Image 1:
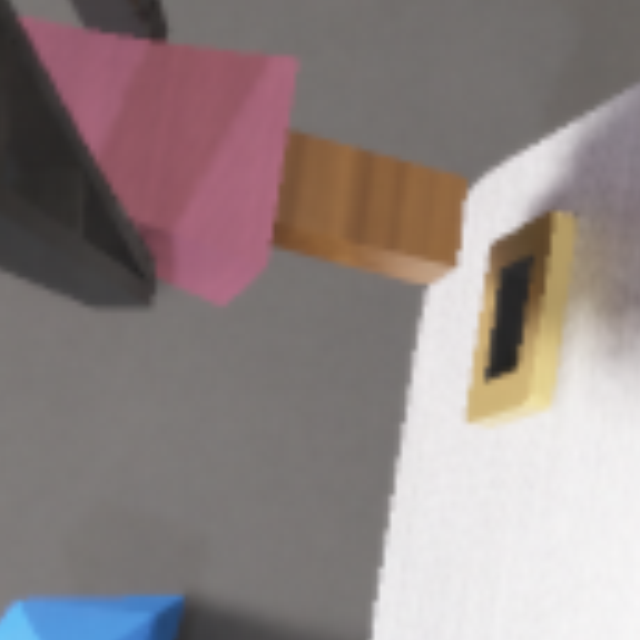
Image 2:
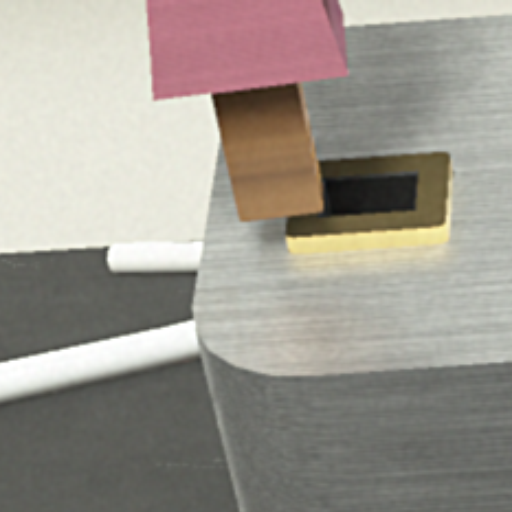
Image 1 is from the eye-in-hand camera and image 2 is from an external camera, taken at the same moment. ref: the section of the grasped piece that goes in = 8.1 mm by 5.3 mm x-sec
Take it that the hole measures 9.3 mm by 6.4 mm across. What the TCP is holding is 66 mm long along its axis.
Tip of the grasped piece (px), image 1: (451, 232)
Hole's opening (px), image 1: (508, 318)
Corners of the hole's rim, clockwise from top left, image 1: (500, 271), (532, 256), (517, 367), (484, 380)
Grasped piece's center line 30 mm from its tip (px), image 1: (102, 141)
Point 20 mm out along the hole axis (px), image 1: (275, 261)
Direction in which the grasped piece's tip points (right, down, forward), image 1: [0.90, 0.24, 0.37]
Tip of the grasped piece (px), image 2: (281, 202)
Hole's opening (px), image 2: (368, 194)
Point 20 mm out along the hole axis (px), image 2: (336, 23)
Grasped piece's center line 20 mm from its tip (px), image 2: (243, 28)
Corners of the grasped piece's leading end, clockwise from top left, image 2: (241, 192), (319, 182), (321, 211), (242, 222)
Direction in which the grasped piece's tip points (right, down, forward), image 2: [0.04, 0.73, 0.68]
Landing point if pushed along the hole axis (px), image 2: (288, 234)
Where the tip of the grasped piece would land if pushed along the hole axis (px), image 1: (493, 243)

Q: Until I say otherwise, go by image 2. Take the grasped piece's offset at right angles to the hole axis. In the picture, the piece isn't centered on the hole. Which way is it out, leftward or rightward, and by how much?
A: Leftward, 9 mm

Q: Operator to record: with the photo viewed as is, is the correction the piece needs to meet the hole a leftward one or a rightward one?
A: Rightward

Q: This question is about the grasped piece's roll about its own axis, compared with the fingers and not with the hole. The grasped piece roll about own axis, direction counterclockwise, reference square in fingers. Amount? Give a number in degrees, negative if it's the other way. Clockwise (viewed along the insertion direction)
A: 0

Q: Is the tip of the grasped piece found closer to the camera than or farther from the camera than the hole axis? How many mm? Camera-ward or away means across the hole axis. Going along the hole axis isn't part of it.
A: Closer, 4 mm

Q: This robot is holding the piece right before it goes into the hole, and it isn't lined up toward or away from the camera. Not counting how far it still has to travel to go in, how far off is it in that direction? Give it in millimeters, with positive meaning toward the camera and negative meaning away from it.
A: +4 mm
